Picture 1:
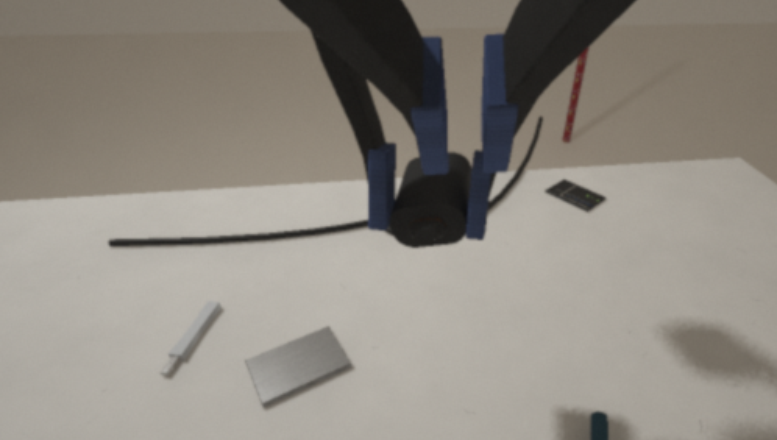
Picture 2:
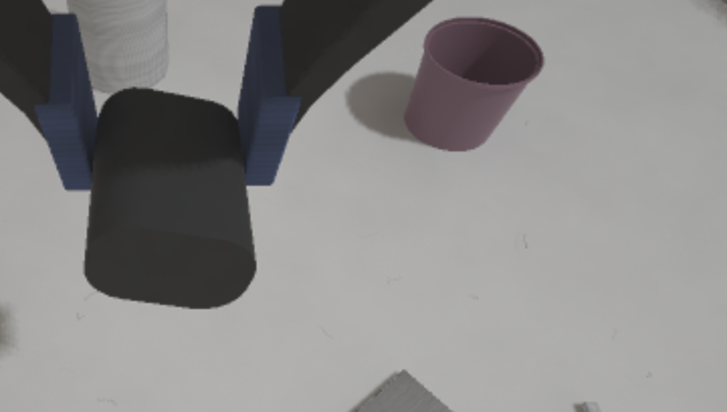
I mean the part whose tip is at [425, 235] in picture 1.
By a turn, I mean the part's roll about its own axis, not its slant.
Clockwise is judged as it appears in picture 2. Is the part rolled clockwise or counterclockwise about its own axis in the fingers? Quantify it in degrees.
15 degrees clockwise
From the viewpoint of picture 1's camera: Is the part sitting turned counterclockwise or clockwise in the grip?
counterclockwise
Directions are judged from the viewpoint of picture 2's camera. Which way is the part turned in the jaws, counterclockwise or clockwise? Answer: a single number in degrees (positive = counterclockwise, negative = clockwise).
-15
